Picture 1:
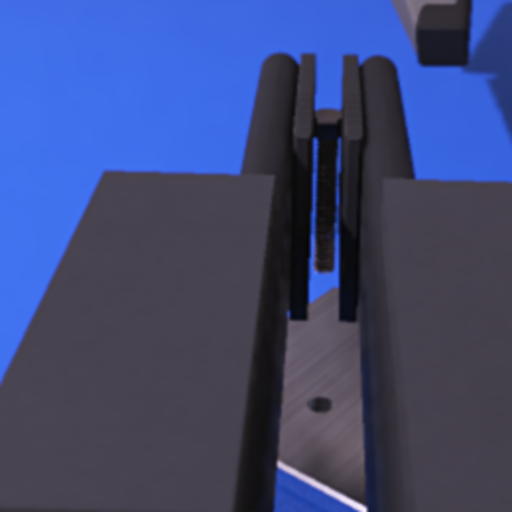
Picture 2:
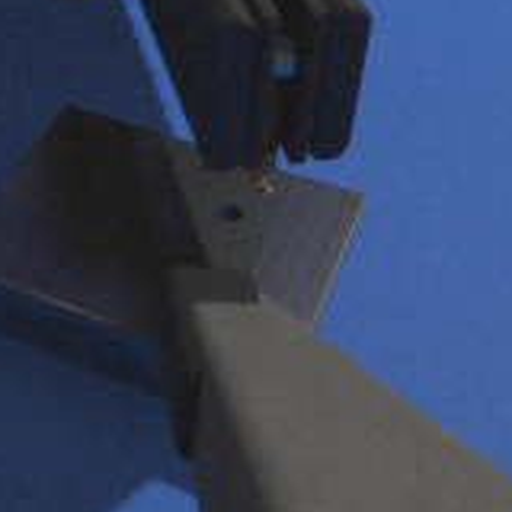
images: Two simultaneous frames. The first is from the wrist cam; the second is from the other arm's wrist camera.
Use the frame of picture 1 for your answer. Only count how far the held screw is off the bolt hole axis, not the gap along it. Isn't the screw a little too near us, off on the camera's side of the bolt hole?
No

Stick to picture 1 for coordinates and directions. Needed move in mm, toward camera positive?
9.6 mm

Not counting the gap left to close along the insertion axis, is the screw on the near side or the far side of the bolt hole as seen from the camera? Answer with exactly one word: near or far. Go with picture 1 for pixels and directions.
far
